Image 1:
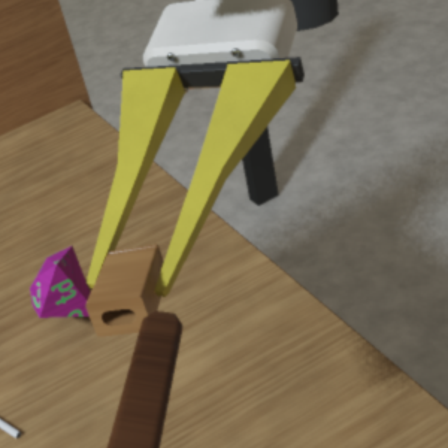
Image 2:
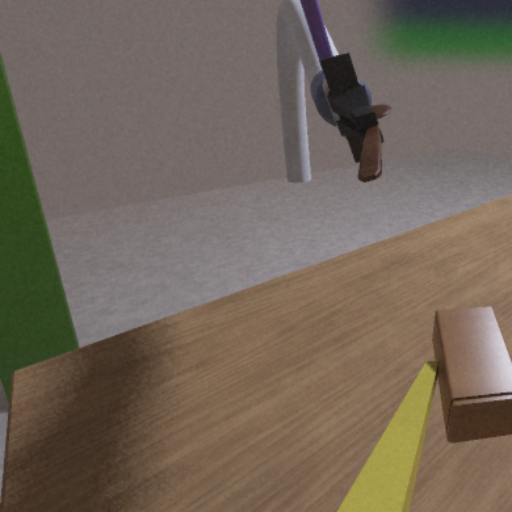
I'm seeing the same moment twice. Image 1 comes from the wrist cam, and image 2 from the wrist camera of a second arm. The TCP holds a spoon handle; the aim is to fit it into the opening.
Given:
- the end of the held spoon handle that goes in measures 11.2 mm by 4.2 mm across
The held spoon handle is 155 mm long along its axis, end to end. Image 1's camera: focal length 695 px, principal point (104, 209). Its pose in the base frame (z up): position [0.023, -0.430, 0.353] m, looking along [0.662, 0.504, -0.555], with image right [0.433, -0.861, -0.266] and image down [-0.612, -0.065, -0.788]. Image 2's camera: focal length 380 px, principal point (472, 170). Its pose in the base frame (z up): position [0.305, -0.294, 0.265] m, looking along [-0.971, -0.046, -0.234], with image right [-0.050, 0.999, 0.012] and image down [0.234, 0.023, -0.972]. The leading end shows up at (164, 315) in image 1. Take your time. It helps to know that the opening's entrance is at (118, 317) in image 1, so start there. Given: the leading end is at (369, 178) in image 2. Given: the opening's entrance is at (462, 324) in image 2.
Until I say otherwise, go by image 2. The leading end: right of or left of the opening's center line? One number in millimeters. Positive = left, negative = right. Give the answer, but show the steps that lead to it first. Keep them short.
Leading end at (369, 178), opening at (462, 324)
Gap along the axis ≈ 55.2 mm
Pushed straight in, it lands at (364, 246)
Its miss has a component of 87.7 px left
Scale that way ≈ 2.82 px/mm
Offset = 87.7 / 2.82 = 31.1 mm
Final answer: 31.1
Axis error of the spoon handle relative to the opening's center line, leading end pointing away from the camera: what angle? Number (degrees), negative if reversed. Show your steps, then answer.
Leading end at (369, 178)
50 mm back along its center line: (371, 145)
If it were straight, that would be at (372, 143)
The difference has a component of 1.8 px farther from the camera
At about 1.64 px/mm, that's 1.8 / 1.64 = 1.1 mm
Its back end leans asin(1.1 / 50) = 1° that way, so its leading end points closer to the camera
Final answer: -1
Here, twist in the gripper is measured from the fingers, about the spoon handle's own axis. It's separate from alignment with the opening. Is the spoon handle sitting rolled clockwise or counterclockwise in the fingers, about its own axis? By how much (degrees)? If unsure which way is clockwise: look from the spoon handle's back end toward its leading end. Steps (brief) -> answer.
Across its leading end, its midline runs from (362, 180) to (376, 176)
Square in the fingers, that would run from (362, 180) to (376, 176)
So it's rolled about 0°
Final answer: 0°
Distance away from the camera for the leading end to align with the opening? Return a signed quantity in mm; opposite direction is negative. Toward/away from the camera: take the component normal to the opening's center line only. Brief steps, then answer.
Image 2: leading end at (369, 178), opening at (462, 324)
Image 1: leading end at (164, 315), opening at (118, 317)
Let g be the gap along the axis, d the offset away from image 2's camera, and s the offset to the right in image 2
s ≈ -31.1 mm
In image 2 it looks 71.8 mm out along the axis: 0.72 g - 0.69 d - 0.09 s = 71.8
In image 1 it looks -4.7 mm out along the axis: 0.63 g + 0.71 d + 0.31 s = -4.7
Solving: g = 55.4 mm, d = -42.2 mm
Final answer: 42.2
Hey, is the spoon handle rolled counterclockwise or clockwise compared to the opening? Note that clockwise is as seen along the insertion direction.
Clockwise
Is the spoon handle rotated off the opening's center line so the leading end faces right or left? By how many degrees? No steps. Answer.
0°
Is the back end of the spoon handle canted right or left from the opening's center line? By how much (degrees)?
0°
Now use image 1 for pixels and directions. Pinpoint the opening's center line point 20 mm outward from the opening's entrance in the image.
(106, 351)
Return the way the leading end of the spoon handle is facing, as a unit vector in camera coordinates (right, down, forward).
[0.22, -0.49, 0.84]
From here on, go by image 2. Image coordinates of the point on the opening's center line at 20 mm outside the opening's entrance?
(454, 289)
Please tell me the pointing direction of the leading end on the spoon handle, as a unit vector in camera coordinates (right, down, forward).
[0.22, 0.37, -0.90]
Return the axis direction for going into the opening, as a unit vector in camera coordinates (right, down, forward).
[0.21, 0.39, -0.90]
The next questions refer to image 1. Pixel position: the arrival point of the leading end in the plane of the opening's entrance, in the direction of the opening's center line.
(189, 218)
